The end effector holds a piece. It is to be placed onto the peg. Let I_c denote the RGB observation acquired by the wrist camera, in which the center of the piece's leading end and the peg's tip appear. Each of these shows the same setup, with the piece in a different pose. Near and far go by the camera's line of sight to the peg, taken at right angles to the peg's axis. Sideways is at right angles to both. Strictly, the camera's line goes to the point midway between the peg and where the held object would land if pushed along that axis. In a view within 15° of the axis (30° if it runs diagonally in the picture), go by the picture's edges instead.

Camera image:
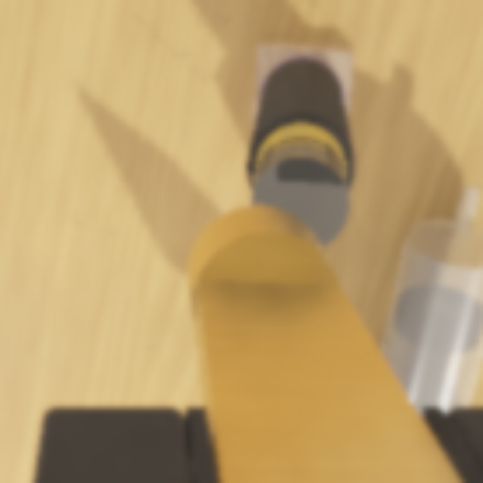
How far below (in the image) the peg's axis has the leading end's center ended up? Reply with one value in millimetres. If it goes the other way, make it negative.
6.8
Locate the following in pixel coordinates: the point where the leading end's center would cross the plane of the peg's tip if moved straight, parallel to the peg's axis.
[258, 251]

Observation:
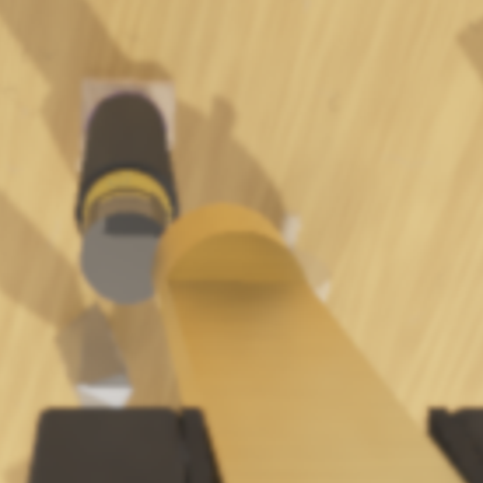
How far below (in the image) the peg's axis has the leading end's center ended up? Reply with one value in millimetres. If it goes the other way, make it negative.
-2.2
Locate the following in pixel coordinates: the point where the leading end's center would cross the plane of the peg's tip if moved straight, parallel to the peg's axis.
[213, 243]

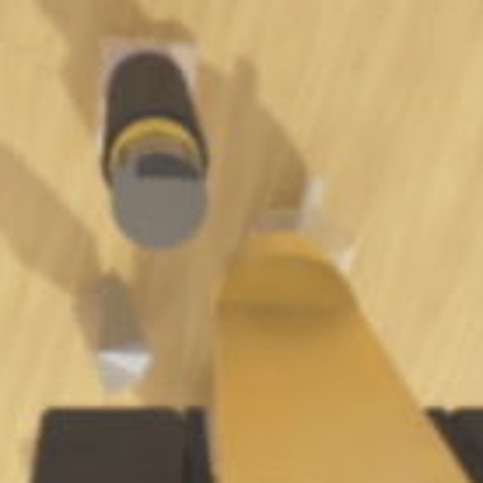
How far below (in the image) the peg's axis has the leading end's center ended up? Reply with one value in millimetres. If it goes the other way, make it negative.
11.1
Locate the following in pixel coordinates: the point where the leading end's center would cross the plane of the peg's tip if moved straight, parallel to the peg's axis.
[270, 277]

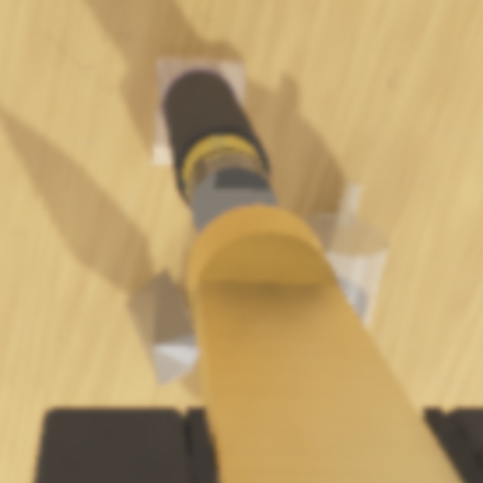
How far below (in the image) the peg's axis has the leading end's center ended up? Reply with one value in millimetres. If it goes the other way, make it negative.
0.0
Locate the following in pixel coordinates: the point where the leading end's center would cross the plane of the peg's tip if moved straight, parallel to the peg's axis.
[234, 209]

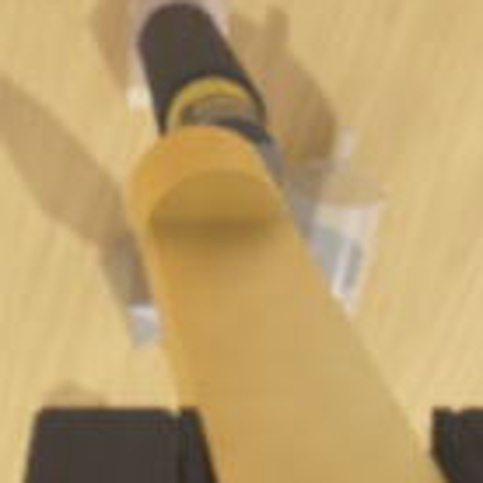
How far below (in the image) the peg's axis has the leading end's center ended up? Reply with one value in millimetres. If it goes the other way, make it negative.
0.4
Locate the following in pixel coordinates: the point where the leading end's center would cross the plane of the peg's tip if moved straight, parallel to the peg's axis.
[190, 169]

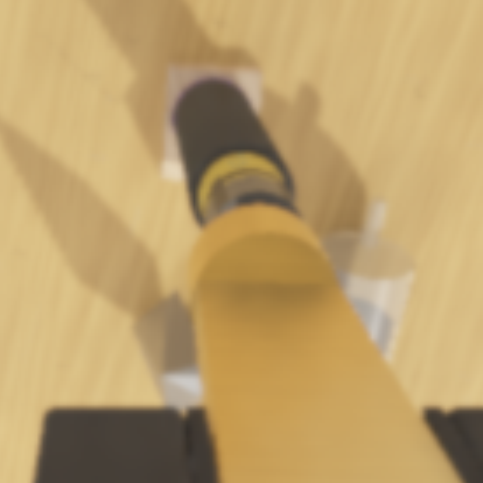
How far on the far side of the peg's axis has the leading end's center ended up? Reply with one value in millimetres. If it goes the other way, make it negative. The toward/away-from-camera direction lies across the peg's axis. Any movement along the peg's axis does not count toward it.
0.6
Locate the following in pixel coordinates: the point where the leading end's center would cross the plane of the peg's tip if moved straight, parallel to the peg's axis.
[247, 246]

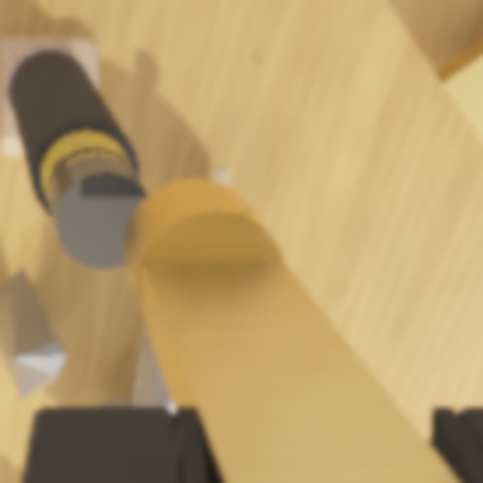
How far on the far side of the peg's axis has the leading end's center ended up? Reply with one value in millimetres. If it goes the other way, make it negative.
5.6
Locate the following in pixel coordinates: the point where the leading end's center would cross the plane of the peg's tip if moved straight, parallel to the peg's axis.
[179, 225]

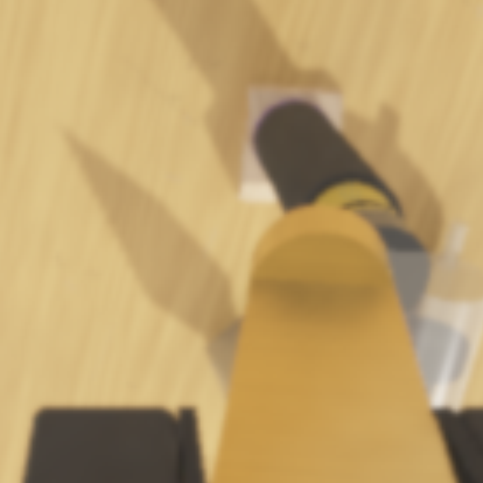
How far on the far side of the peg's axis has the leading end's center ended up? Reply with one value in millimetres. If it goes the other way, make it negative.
-8.5
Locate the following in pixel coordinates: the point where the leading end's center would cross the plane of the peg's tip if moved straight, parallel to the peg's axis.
[308, 251]
